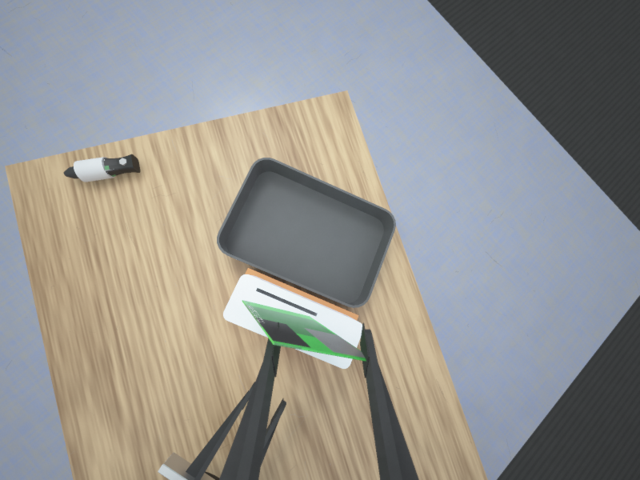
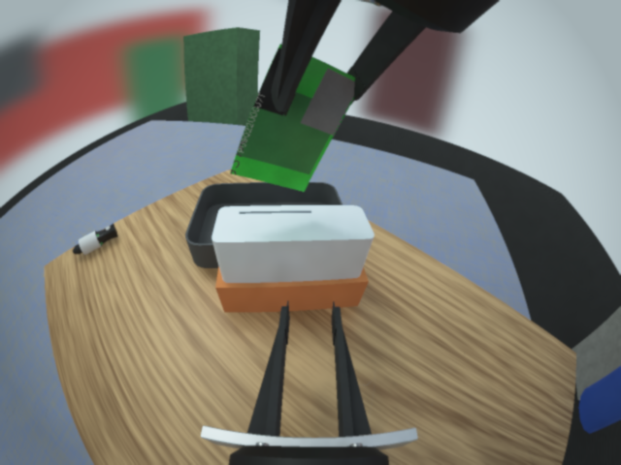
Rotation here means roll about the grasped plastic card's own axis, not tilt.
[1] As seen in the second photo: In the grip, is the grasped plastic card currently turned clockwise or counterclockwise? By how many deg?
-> 18° clockwise

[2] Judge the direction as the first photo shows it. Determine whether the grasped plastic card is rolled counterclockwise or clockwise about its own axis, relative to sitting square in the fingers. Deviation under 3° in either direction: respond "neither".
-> clockwise

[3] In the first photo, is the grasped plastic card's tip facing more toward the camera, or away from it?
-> away

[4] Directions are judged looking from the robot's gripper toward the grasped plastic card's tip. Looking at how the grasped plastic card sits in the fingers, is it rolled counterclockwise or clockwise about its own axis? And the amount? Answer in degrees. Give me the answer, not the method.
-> 18° clockwise
